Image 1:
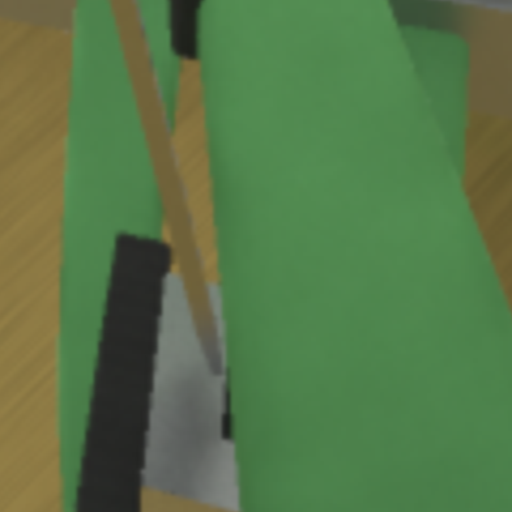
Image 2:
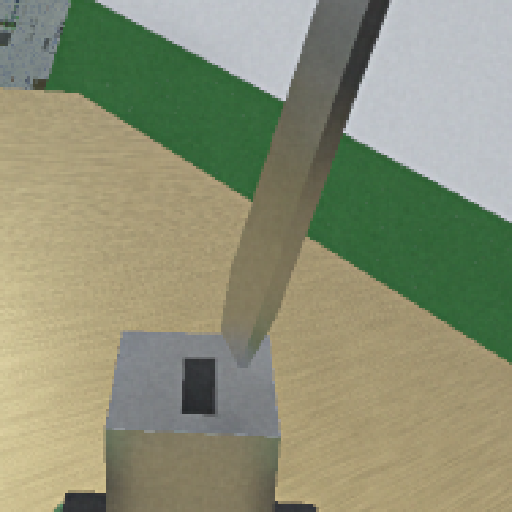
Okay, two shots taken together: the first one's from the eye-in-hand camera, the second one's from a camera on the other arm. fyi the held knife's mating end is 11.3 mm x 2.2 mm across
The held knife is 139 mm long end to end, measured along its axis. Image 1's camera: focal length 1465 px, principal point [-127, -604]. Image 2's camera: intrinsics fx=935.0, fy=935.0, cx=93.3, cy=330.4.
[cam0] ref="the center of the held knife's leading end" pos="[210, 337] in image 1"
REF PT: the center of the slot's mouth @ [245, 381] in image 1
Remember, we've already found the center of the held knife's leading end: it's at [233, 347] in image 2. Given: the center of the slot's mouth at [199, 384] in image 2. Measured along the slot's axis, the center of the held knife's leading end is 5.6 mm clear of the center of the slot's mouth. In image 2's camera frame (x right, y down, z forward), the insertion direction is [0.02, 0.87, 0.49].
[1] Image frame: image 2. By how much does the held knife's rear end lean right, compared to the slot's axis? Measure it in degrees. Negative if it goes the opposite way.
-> 14
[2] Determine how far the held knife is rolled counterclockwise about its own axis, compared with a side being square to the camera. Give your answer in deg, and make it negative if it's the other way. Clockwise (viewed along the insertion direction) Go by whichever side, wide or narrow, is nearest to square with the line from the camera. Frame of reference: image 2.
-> 26
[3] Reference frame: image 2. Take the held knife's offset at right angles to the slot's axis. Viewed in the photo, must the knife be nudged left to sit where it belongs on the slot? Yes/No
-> Yes
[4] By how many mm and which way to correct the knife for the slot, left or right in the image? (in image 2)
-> 4 mm left
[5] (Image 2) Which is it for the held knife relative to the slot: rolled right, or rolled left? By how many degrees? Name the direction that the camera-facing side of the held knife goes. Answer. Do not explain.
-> 16° right
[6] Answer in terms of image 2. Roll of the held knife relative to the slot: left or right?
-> right
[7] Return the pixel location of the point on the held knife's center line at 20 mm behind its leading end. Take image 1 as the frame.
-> [174, 198]
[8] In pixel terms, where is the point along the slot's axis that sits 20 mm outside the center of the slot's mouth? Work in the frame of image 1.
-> [258, 253]
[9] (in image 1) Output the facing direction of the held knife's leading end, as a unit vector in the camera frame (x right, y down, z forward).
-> [0.25, 0.91, 0.31]
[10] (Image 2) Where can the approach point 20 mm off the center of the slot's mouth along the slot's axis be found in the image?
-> [204, 240]
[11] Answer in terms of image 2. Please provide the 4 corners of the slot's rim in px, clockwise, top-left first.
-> [184, 357], [215, 358], [216, 415], [181, 413]
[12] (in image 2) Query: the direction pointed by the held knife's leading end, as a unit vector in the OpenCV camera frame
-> [-0.21, 0.84, 0.50]
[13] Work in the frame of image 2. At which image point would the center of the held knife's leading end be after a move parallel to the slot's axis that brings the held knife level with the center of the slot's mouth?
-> [231, 386]
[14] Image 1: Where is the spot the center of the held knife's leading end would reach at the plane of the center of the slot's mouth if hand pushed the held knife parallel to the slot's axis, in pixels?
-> [207, 372]
